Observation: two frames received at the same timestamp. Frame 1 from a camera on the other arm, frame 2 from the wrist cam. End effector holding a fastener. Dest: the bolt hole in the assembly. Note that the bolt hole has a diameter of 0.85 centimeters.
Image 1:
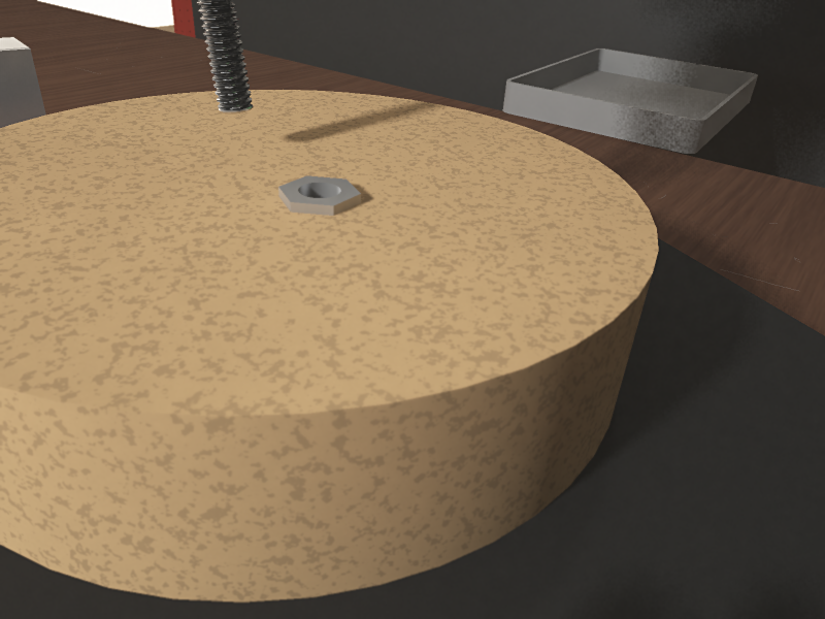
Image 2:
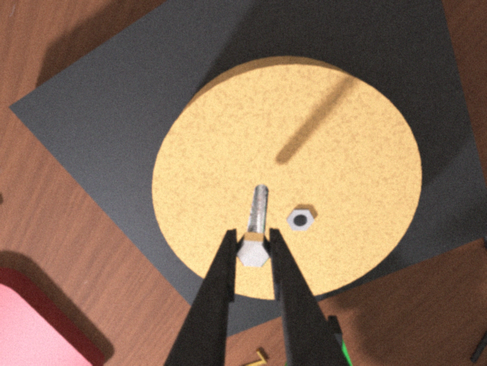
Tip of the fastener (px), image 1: (236, 109)
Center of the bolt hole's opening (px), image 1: (319, 190)
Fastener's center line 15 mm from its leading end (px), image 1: (223, 39)
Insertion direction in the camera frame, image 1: [-0.06, 0.85, 0.53]
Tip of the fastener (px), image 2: (261, 190)
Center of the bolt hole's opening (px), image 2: (300, 220)
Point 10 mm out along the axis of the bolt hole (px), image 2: (303, 230)
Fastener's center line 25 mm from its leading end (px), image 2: (258, 216)
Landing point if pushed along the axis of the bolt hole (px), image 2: (261, 183)
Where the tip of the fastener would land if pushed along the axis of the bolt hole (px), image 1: (239, 143)
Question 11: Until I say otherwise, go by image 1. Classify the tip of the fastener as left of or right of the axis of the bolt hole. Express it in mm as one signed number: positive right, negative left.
-16
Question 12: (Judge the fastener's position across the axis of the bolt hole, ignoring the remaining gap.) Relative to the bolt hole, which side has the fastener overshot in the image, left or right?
Left
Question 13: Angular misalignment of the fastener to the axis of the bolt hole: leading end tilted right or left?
Right
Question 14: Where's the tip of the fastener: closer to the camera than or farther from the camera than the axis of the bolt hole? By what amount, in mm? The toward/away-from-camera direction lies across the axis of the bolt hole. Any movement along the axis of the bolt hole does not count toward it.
30 mm farther
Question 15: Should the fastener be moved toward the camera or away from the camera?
toward the camera
